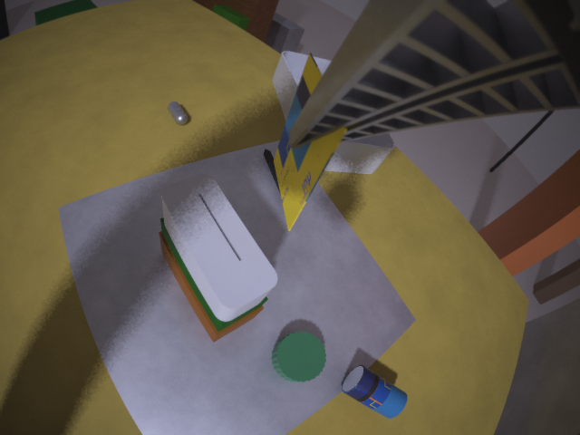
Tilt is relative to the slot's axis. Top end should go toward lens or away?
away

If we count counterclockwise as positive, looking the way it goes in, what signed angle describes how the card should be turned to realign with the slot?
24.3°

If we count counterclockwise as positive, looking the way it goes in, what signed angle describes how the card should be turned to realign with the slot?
24.3°

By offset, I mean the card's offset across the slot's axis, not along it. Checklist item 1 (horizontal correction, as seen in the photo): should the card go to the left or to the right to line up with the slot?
Left

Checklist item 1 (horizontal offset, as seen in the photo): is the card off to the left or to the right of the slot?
Right

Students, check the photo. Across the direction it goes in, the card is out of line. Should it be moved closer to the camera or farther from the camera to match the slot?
Closer

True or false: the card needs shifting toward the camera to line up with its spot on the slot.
True

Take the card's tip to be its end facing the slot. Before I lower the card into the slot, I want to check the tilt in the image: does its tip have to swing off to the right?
No

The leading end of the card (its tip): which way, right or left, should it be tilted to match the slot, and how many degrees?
Left, 3.5°

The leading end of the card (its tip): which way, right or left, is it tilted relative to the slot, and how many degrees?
Right, 3.5°
